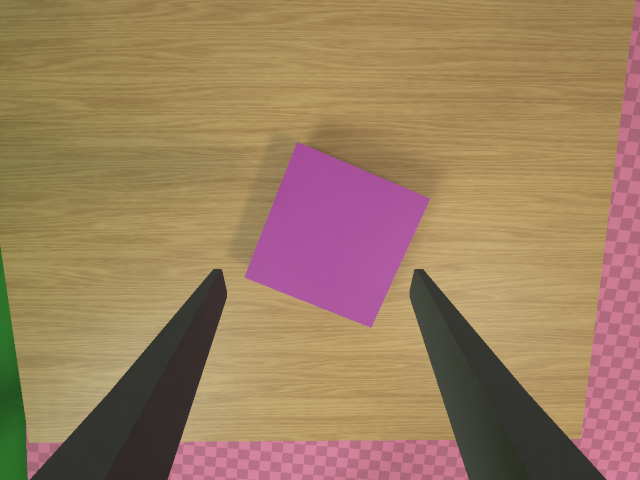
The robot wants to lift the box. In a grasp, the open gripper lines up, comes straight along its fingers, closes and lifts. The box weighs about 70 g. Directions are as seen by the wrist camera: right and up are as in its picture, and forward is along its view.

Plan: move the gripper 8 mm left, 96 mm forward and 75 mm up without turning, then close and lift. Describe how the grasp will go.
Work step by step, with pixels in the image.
Open fingertips: (257, 157) and (358, 157)
Their height above the table: 16 mm
Way in: a finger hits the box at (360, 172).
Answer: A finger hits the box on the way in.

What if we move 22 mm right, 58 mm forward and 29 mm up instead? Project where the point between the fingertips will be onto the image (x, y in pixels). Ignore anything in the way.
(356, 218)

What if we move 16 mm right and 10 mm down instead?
(360, 307)

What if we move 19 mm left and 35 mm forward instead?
(281, 272)

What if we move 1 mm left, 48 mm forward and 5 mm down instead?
(316, 277)
